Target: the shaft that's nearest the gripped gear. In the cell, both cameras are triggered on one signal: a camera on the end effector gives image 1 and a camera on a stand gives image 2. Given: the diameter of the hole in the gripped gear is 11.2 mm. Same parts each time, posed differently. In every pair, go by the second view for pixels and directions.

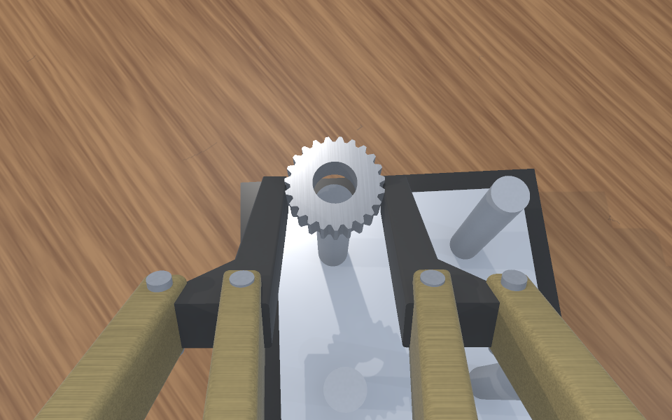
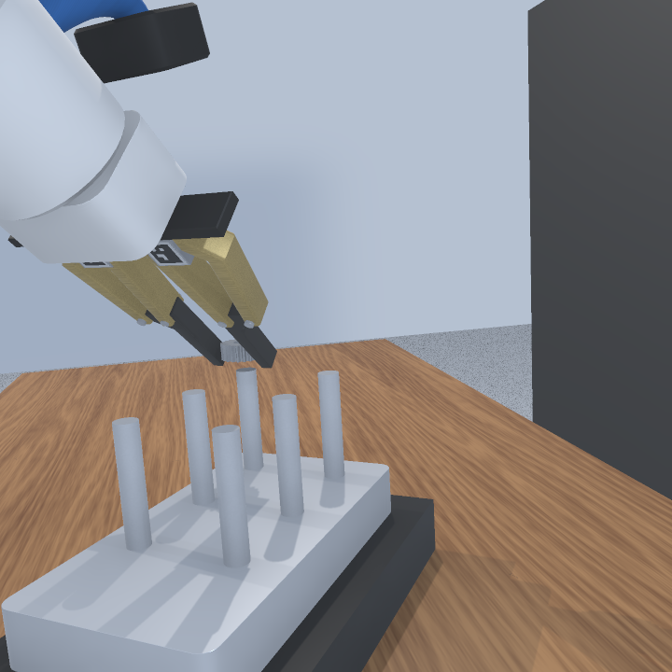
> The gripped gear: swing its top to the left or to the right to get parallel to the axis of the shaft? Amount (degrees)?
0°
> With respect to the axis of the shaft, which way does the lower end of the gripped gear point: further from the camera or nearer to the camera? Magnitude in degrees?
0°
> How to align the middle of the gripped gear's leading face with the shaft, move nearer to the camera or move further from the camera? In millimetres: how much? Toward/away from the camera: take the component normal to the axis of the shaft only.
0 mm
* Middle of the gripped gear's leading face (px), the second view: (244, 357)

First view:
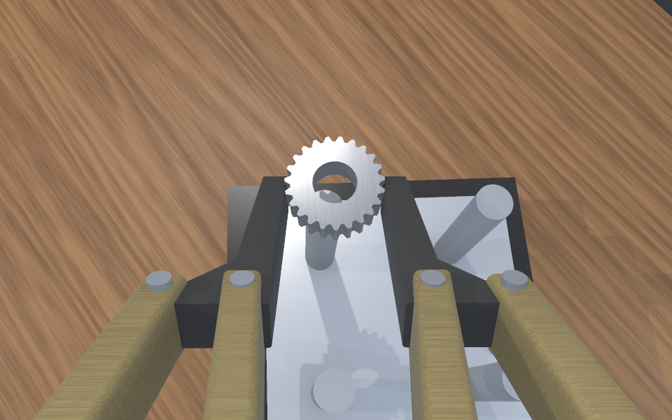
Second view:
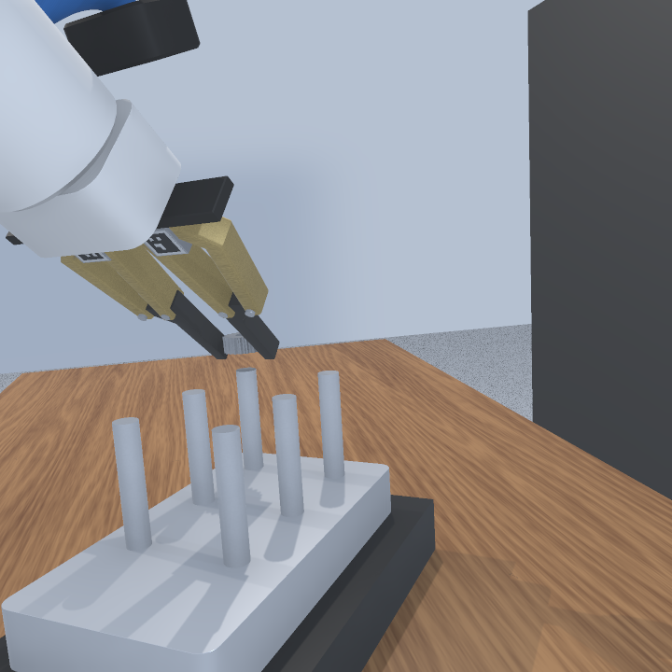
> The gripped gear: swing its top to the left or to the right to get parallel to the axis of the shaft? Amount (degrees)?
Right, 2°
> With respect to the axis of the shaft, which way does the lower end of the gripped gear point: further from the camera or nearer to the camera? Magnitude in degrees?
Nearer, 1°
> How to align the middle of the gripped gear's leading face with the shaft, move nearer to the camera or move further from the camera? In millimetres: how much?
Further, 1 mm
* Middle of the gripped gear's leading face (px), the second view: (247, 349)
